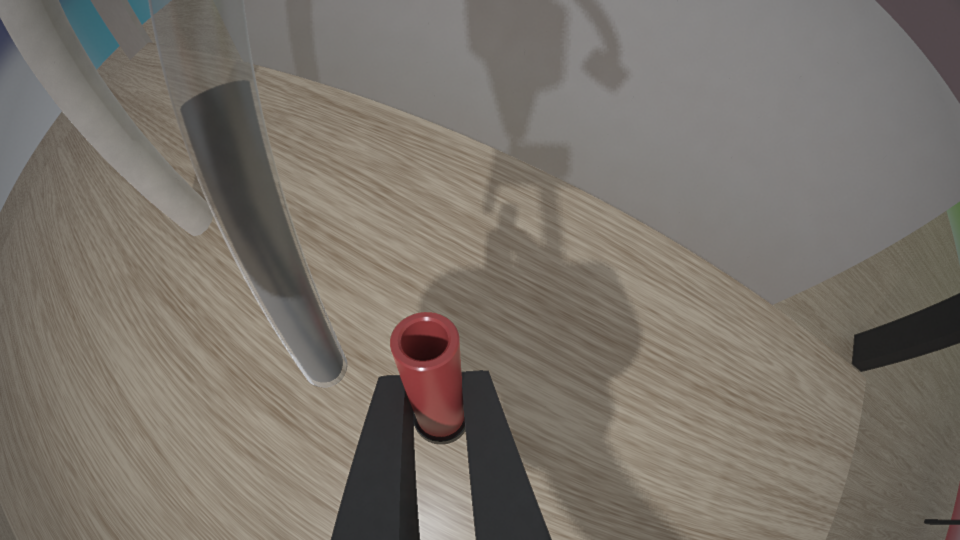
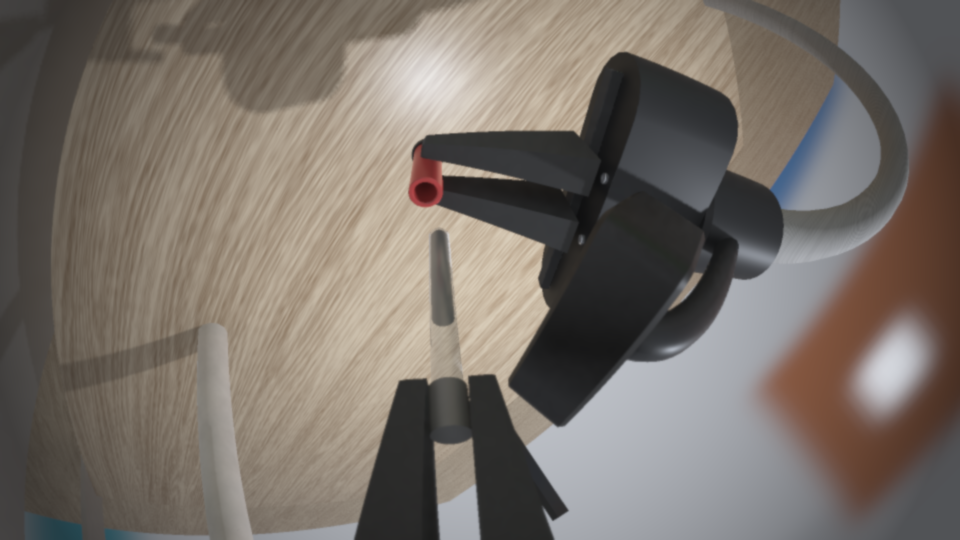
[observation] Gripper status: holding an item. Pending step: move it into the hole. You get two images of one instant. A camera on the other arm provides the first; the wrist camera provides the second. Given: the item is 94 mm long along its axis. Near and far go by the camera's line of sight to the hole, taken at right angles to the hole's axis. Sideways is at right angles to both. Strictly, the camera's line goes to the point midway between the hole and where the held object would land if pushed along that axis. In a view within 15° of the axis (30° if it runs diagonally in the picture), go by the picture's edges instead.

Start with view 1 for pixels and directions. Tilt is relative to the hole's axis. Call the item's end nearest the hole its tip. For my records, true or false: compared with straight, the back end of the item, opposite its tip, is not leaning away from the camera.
True
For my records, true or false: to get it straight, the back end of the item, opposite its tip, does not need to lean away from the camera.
False
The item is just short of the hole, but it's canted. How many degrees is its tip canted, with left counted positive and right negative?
+3°
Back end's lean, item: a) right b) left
a
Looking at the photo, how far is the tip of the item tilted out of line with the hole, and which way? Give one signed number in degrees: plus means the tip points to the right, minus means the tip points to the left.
-3°
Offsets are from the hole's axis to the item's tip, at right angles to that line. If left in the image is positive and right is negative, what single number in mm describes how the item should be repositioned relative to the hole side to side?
-20.4 mm
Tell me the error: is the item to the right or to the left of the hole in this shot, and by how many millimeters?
To the left, 20.4 millimeters
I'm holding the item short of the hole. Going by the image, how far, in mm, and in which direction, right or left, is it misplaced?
20.4 mm, left
